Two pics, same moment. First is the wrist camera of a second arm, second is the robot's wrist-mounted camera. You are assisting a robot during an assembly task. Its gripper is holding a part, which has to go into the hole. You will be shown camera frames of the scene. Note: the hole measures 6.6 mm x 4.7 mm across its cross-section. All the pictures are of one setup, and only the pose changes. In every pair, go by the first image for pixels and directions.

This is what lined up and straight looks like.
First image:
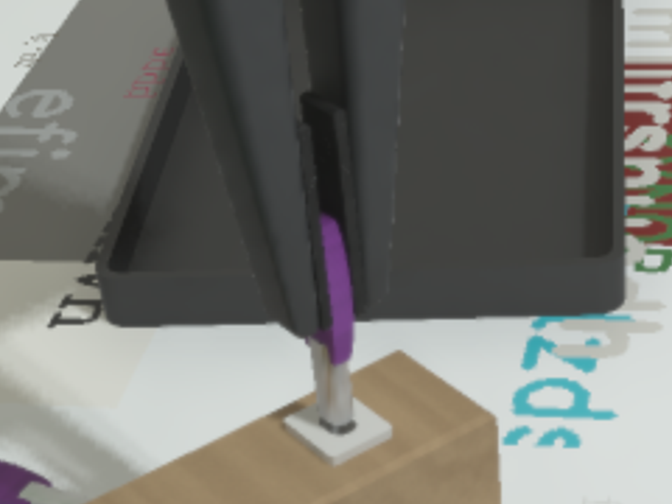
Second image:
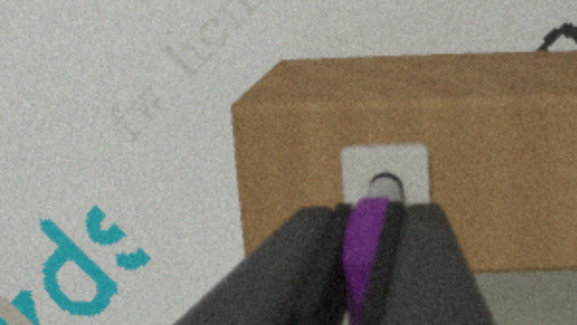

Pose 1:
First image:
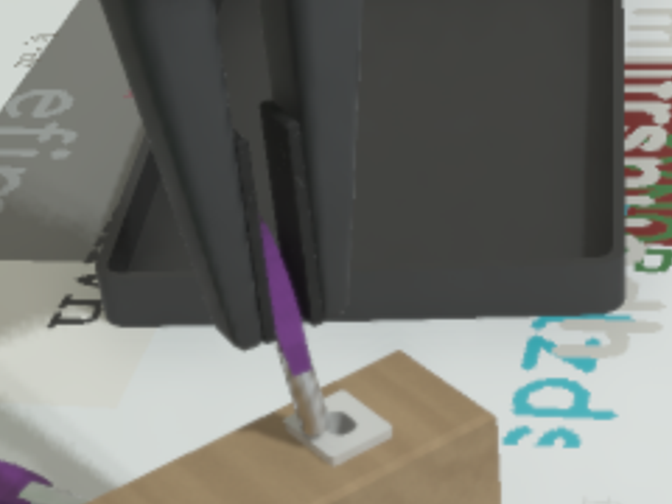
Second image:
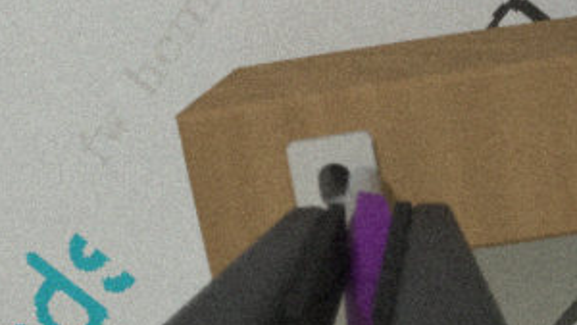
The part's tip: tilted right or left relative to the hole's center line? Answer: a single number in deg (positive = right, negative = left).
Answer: 7.9
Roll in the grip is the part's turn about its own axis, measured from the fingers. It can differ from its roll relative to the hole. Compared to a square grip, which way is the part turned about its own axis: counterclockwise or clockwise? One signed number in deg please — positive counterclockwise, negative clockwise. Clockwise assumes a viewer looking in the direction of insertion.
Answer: -12.4
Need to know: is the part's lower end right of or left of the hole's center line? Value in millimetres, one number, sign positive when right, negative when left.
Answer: -3
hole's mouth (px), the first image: (337, 423)

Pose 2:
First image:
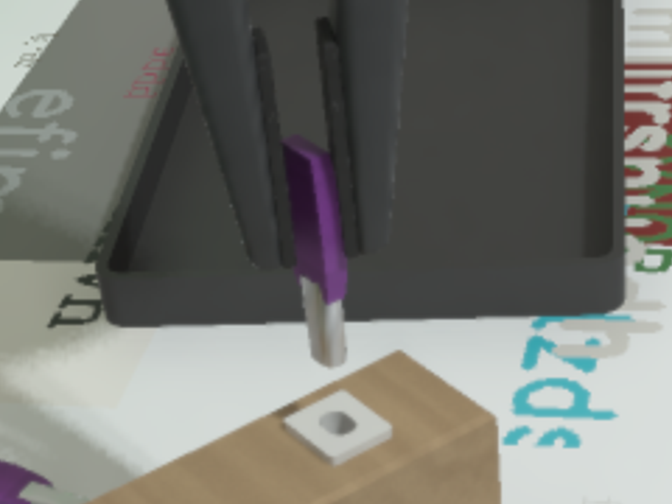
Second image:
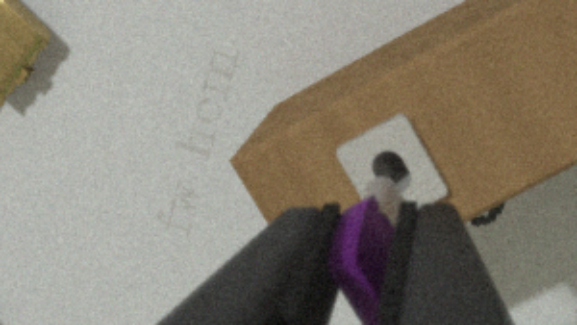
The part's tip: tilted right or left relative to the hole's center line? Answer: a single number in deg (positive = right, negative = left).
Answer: -0.1
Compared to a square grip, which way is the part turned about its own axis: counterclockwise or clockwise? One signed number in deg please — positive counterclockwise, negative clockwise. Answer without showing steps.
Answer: 26.7
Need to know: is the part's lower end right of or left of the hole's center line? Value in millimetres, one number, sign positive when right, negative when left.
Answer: 0
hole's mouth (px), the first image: (337, 423)

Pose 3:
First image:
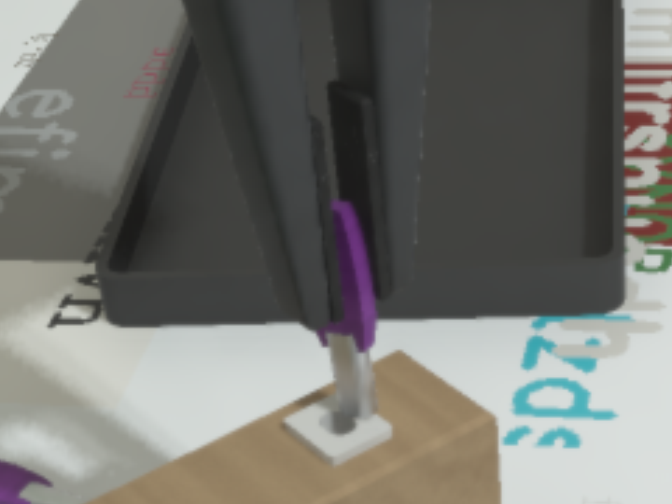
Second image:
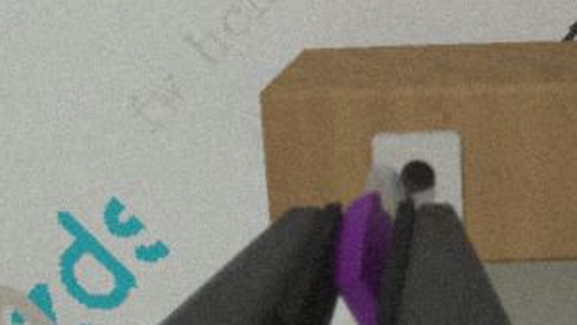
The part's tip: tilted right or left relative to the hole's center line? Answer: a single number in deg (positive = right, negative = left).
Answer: 3.1
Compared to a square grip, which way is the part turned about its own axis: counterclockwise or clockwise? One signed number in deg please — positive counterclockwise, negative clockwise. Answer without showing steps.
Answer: 23.8
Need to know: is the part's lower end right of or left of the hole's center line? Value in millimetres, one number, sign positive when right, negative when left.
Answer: 4
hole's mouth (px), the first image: (337, 423)

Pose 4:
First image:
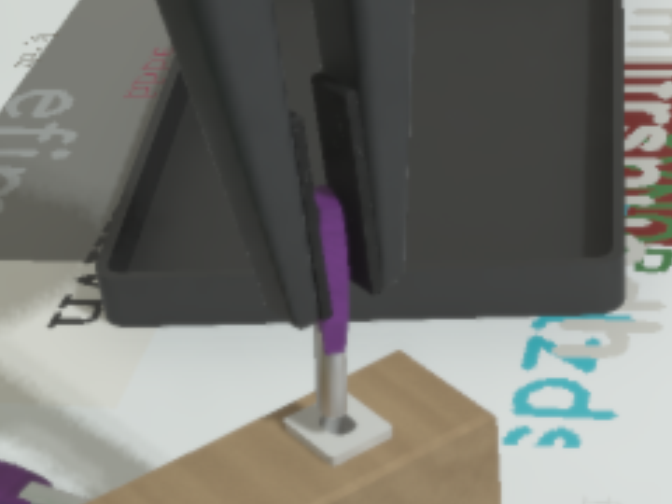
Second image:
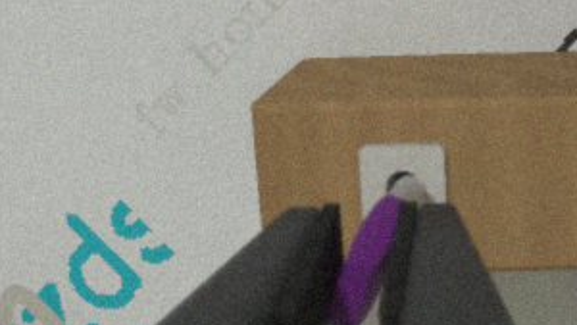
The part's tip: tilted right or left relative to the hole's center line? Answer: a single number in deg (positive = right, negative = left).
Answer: -4.4
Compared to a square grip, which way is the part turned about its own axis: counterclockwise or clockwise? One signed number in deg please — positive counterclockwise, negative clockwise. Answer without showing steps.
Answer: -21.4
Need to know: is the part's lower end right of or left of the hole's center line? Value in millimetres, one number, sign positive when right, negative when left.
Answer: -1
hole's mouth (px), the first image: (337, 423)

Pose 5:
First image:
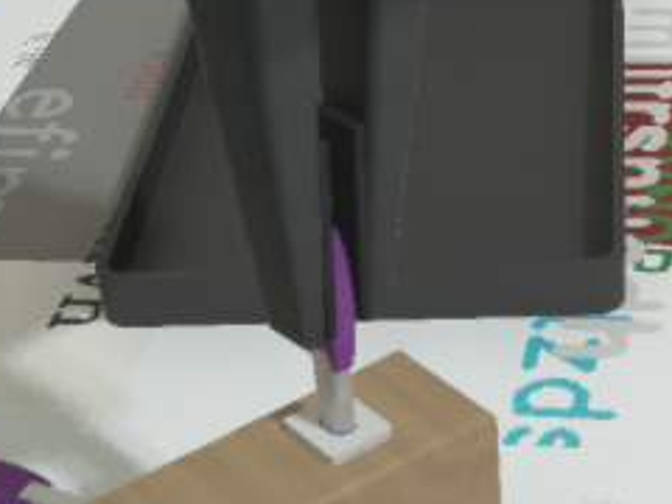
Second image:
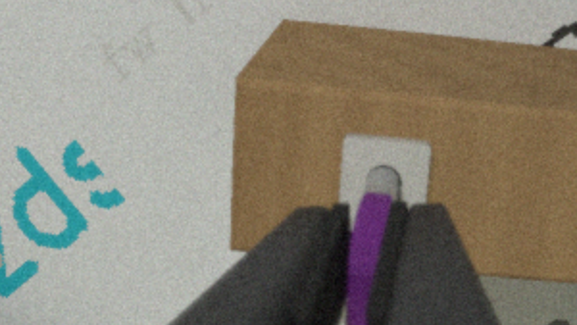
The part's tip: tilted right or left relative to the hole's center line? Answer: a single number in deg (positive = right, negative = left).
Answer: 0.0
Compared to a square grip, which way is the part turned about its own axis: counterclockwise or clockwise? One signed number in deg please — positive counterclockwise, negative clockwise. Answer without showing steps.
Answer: -8.0
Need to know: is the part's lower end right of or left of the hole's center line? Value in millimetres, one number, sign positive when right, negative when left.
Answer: 0
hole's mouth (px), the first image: (337, 423)
